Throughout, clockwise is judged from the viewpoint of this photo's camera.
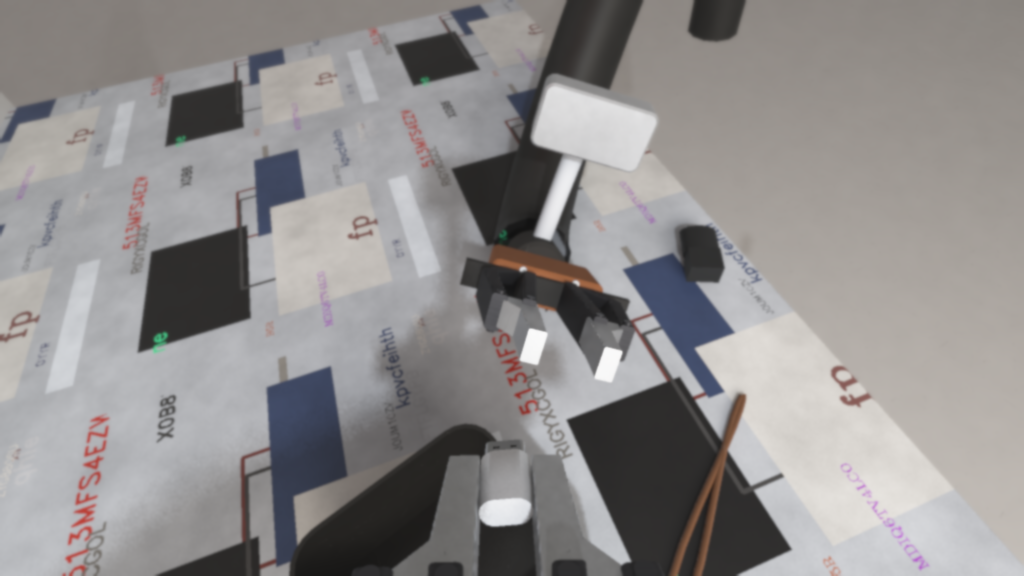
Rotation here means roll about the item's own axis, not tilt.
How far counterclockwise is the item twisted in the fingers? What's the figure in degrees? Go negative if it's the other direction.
+5

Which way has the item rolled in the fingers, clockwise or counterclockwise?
Counterclockwise
